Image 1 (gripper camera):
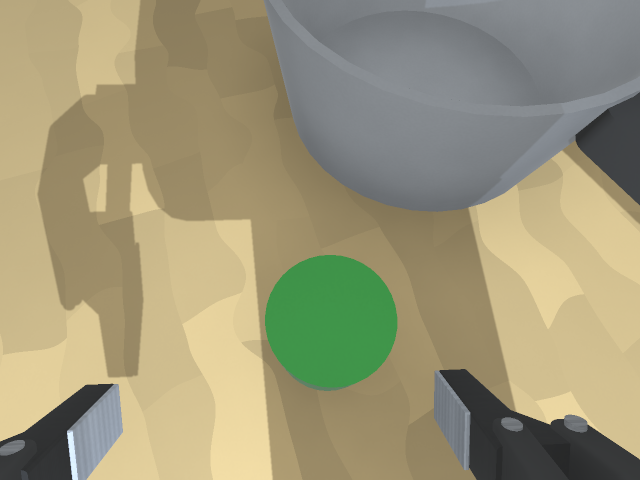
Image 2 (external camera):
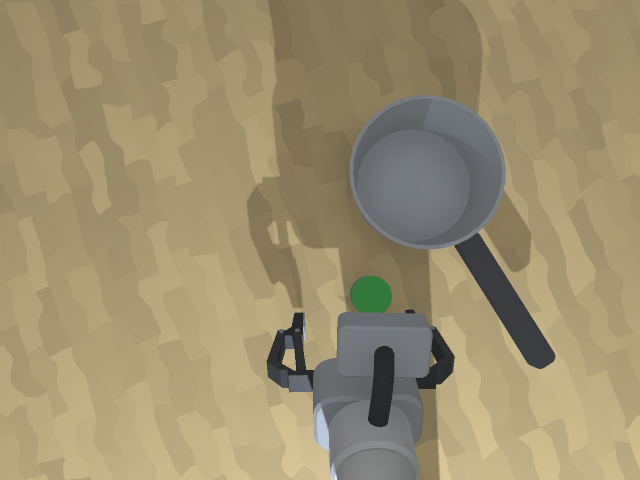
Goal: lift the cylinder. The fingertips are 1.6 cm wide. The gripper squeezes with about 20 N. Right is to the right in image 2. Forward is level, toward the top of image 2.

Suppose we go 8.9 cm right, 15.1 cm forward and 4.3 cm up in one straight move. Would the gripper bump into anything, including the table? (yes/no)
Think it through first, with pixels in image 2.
Path of the gripper's tip: [354, 317] to [450, 160]
Height above the table: 1.5 cm to 5.8 cm
After 6.4 cm, a finger hits the pan at [473, 270].
Answer: yes
